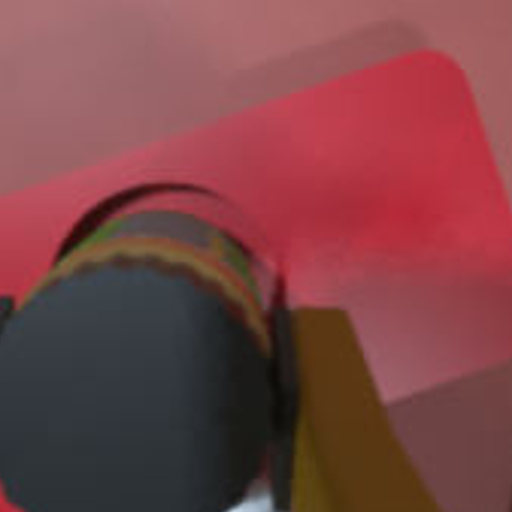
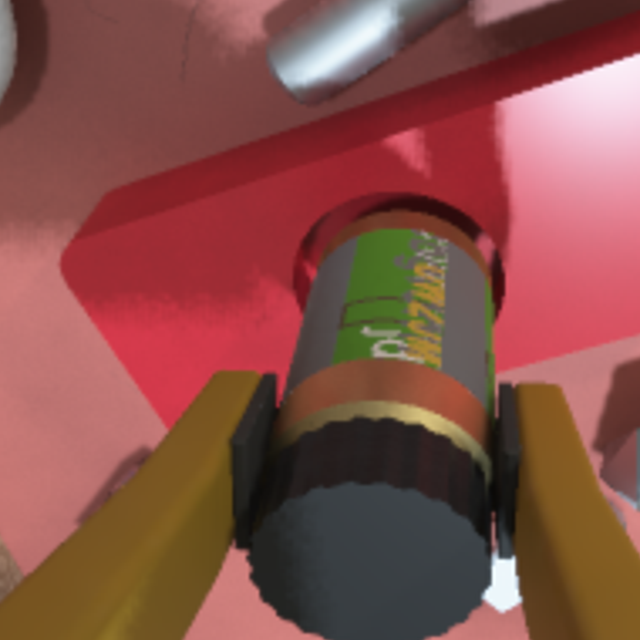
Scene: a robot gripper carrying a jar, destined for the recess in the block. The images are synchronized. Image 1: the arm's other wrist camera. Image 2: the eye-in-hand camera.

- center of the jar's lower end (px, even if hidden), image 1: (160, 306)
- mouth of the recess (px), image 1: (166, 301)
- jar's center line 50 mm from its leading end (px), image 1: (138, 374)
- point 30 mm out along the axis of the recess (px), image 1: (156, 335)
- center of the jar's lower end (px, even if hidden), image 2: (404, 283)
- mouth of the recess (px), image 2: (399, 286)
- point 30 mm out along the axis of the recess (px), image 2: (386, 386)
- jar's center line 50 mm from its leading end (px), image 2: (382, 469)
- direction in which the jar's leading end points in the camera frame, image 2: [0.00, -0.55, 0.83]
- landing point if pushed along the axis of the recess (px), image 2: (404, 283)
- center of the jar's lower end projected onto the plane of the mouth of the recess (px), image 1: (160, 306)
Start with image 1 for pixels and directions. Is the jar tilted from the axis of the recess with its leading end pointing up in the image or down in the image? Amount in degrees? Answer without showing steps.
0 deg
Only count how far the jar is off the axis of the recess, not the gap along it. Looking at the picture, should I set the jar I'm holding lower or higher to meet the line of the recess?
higher
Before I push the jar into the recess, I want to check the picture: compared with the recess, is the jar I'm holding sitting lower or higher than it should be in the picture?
lower
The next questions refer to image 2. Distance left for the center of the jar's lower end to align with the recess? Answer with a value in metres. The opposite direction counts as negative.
0.0009
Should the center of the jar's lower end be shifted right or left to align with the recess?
left
